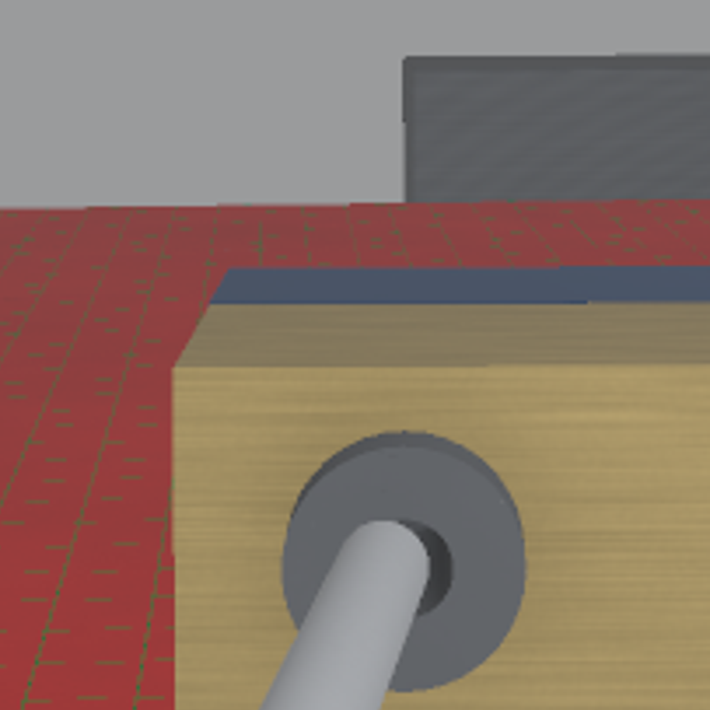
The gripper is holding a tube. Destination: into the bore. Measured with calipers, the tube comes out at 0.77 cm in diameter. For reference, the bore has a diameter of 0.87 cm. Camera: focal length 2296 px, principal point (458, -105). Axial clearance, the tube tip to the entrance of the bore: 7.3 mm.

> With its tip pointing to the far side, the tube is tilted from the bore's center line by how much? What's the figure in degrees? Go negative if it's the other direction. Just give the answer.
-1
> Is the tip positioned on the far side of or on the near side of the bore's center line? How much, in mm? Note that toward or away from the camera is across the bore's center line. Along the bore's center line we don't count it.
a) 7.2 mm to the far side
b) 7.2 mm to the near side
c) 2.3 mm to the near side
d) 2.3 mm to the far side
c
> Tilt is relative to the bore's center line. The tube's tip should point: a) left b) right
a
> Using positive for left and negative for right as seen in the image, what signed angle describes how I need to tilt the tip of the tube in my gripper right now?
6°
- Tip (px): (383, 566)
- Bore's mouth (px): (403, 569)
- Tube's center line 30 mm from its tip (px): (327, 694)
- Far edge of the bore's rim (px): (400, 618)
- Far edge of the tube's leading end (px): (380, 611)
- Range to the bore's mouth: 20.9 cm
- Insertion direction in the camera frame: [-0.01, 0.00, 1.00]
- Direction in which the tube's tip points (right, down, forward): [0.10, -0.01, 0.99]
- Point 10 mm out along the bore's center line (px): (401, 604)
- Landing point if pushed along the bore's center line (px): (385, 542)
